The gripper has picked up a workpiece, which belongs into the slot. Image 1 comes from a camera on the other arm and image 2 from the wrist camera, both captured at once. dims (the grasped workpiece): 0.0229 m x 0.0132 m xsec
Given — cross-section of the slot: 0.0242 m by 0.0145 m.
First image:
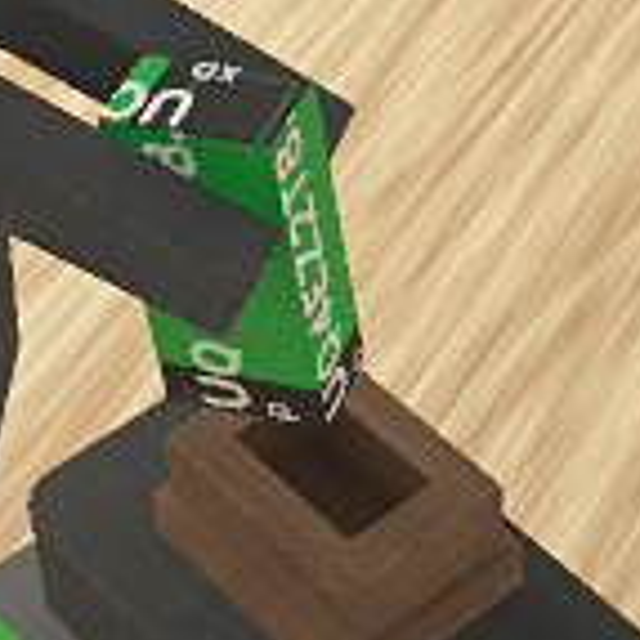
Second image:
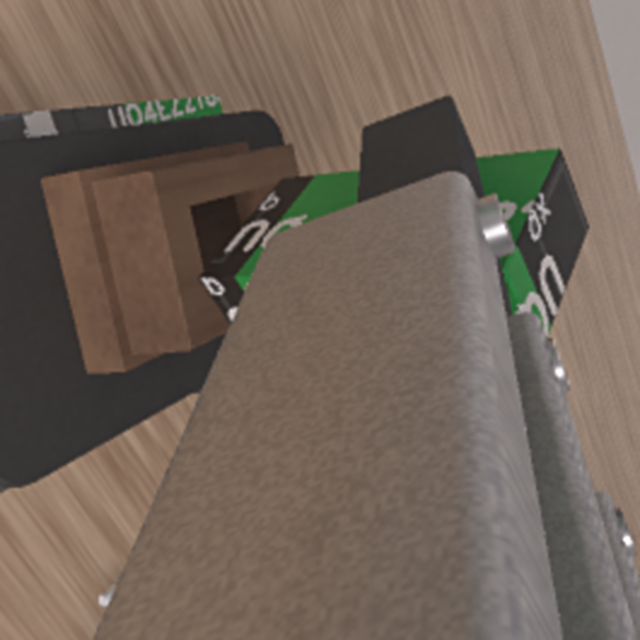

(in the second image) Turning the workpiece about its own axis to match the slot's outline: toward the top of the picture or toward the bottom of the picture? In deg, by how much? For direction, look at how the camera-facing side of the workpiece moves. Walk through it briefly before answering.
Across its tip, its midline runs from [241, 224] to [282, 290]
Matched to the slot, that would run from [254, 215] to [269, 300]
So it's rolled about 28° toward the bottom of the picture
Answer: 28° up
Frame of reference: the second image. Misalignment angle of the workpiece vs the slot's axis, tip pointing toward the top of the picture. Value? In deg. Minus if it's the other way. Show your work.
Tip at [262, 258]
30 mm back along its center line: [429, 251]
If it were straight, that would be at [438, 236]
The difference has a component of 12.7 px toward the bottom of the picture
At about 7.46 px/mm, that's 12.7 / 7.46 = 1.7 mm
Its back end leans asin(1.7 / 30) = 3° that way, so its tip points toward the top of the picture
Answer: 3
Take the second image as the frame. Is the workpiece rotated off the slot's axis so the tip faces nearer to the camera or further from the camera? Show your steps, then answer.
If it were straight, the workpiece would be seen about 52° from end-on
It's seen about 46° from end-on
Its back end leans 52 - 46 = 6° nearer to the camera, so its tip points further from the camera
Answer: further
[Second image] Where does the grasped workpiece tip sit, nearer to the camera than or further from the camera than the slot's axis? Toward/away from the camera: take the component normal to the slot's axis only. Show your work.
The second image: tip at [262, 258], slot at [248, 235]
The first image: tip at [267, 381], slot at [331, 458]
Let g be the gap along the axis, d the offset away from the second image's camera, and s the offset downward in the second image
s ≈ 3.9 mm
In the second image it looks 1.6 mm out along the axis: 0.78 g + 0.63 d - 0.01 s = 1.6
In the first image it looks 10.7 mm out along the axis: 0.66 g - 0.66 d - 0.37 s = 10.7
Solving: g = 9.4 mm, d = -9.0 mm
Answer: nearer
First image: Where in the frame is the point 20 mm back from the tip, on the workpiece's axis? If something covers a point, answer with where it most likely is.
[242, 268]
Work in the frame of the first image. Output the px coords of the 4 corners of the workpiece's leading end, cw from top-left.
[209, 333], [366, 361], [327, 432], [168, 400]
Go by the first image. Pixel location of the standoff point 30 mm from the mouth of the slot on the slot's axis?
[321, 298]
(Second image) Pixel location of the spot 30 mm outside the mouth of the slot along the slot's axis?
[405, 213]
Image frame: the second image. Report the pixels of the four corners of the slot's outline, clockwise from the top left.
[189, 205], [281, 181], [297, 260], [209, 297]
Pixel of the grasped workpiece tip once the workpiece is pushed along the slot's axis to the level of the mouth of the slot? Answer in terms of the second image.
[214, 264]
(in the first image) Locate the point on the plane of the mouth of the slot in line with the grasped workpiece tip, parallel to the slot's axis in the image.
[271, 429]
